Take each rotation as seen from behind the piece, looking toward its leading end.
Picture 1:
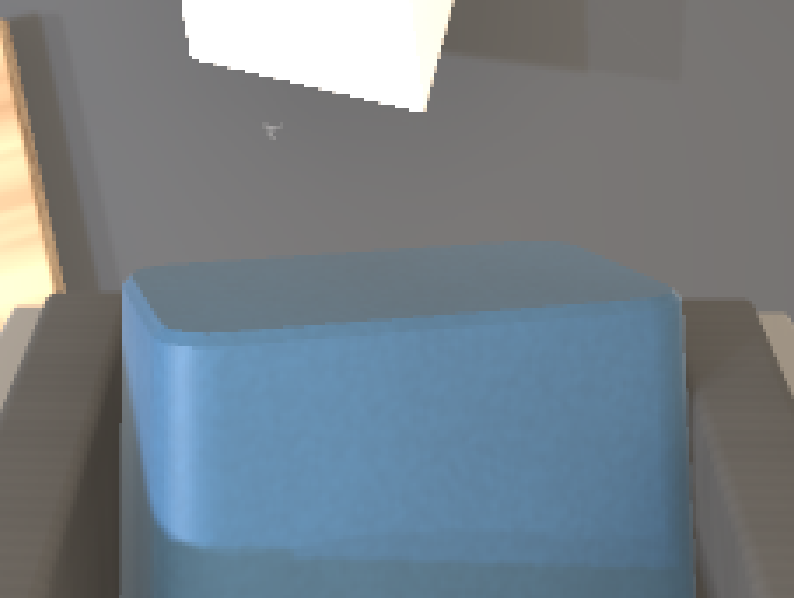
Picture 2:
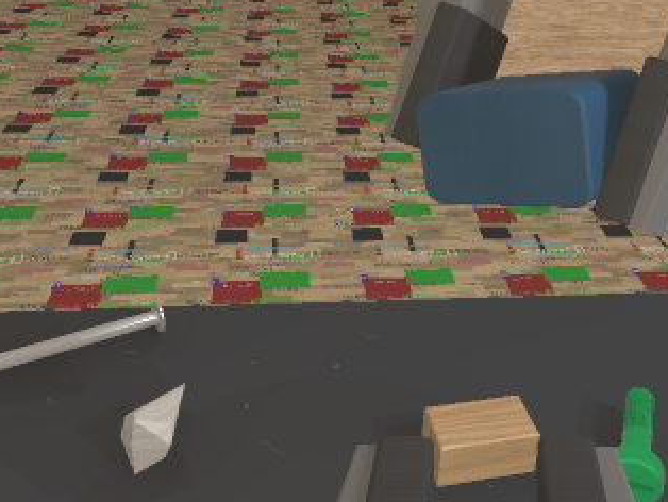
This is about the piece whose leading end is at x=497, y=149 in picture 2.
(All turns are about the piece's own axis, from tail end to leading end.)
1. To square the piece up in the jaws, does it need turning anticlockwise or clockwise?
anticlockwise

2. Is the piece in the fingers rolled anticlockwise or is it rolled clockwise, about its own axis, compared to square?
clockwise
